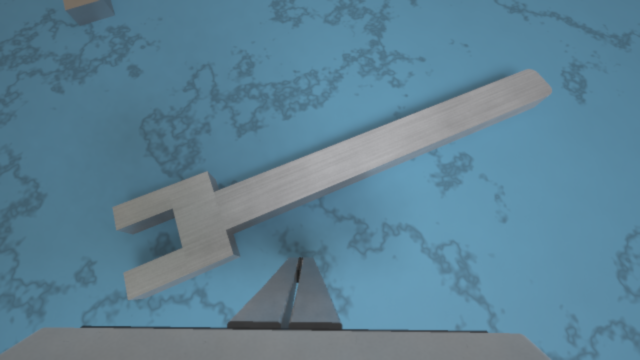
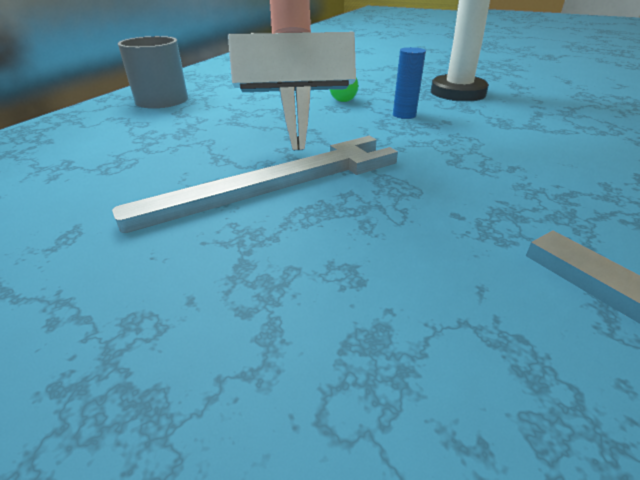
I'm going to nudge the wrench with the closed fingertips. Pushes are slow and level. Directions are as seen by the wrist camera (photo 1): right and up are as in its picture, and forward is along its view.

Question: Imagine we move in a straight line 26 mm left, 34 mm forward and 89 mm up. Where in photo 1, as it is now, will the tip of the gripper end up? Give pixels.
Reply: (267, 118)

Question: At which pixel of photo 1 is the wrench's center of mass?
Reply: (338, 166)

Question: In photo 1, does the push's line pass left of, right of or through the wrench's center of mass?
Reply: Left of it

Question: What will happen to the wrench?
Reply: It slides, and turns clockwise by about 25° (seen from above).
